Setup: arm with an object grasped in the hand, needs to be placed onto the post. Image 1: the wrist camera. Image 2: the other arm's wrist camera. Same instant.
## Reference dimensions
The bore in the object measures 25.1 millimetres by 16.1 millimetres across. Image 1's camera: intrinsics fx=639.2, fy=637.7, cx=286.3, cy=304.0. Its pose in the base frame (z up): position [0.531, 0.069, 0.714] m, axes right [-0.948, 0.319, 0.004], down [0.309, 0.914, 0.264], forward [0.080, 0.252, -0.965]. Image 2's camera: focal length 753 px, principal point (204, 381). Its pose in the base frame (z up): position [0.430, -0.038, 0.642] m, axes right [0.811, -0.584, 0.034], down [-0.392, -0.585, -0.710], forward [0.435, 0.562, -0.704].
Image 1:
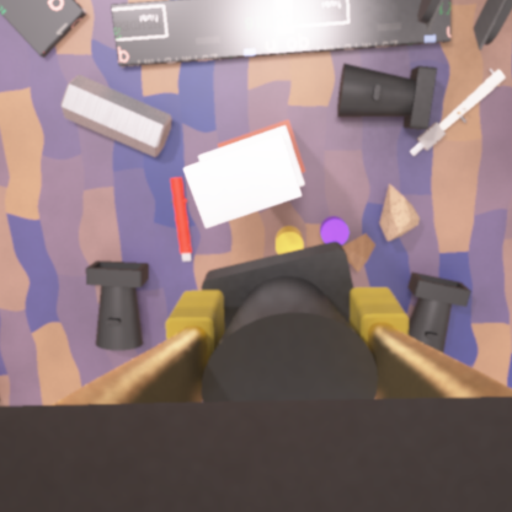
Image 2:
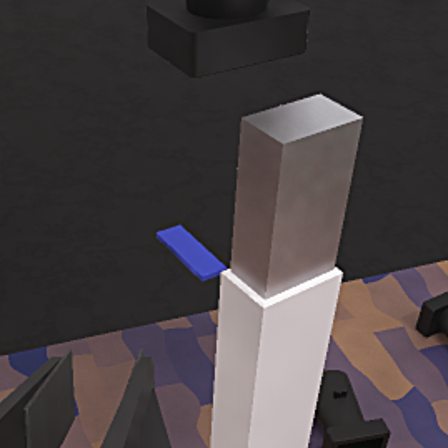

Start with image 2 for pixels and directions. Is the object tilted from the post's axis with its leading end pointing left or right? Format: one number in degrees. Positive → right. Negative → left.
2
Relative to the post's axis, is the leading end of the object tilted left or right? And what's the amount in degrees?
right, 2 degrees
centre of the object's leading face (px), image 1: (283, 302)
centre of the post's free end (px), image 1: (242, 182)
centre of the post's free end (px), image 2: (302, 117)
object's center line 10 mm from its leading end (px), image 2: (227, 4)
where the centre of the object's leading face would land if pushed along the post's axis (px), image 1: (283, 296)
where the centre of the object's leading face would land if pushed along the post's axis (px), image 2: (225, 72)
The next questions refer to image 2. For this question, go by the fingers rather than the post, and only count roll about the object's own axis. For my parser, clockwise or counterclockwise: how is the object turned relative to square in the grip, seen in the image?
counterclockwise
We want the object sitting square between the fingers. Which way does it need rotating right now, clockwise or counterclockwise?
It needs rotating clockwise, by 12°.
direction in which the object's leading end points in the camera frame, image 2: [-0.01, 0.72, 0.69]
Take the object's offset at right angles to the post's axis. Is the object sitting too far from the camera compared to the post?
Yes
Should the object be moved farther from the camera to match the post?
No
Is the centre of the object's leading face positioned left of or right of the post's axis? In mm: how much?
left, 18.8 mm
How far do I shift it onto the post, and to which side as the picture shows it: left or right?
18.8 mm to the right
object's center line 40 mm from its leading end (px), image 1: (288, 368)
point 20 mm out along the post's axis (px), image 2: (315, 23)
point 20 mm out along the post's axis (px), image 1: (236, 190)
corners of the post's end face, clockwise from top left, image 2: (241, 117), (320, 93), (363, 117), (283, 144)
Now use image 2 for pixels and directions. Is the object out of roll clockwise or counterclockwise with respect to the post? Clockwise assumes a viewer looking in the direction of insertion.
clockwise
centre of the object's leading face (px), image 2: (226, 49)
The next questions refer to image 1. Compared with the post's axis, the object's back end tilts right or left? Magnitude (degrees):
right, 1 degree
